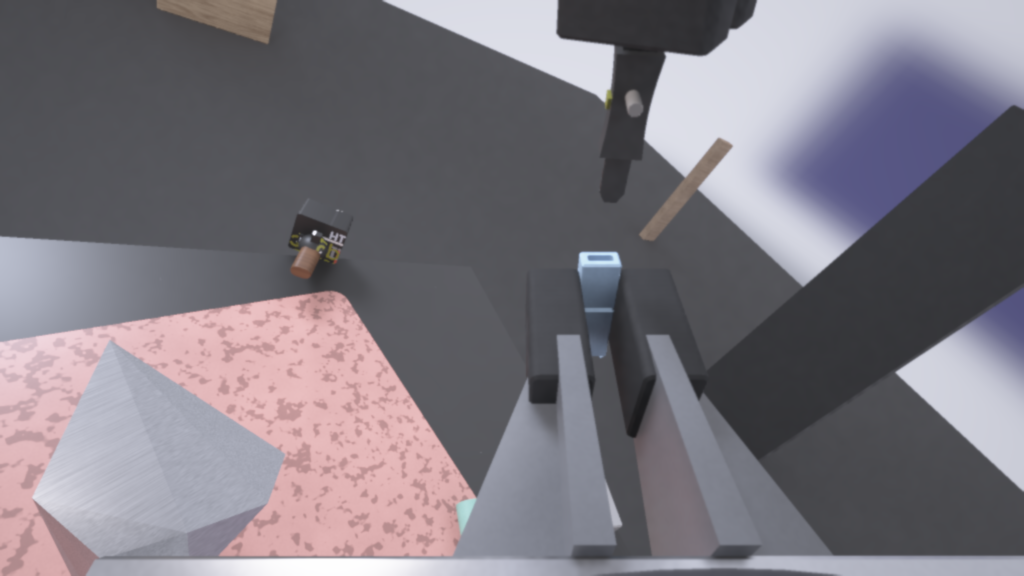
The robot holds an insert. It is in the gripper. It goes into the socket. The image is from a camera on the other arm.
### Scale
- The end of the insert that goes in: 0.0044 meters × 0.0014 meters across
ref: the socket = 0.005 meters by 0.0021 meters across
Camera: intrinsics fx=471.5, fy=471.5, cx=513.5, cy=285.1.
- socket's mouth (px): (600, 258)
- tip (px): (609, 201)
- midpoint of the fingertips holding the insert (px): (660, 27)
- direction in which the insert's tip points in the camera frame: [-0.03, 0.72, 0.69]
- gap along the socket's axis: 11.1 mm
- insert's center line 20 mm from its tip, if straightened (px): (626, 86)
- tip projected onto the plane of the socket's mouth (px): (602, 252)

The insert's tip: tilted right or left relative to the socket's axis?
left

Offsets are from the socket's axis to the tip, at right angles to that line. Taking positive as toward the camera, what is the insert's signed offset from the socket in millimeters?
-2.1 mm

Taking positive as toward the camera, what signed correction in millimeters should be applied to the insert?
+2.1 mm

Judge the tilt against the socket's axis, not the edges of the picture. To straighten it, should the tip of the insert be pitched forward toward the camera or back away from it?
The tip should be pitched forward toward the camera.

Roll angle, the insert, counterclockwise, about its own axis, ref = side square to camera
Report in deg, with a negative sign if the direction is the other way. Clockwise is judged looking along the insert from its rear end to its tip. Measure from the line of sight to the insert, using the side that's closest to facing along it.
+9.0
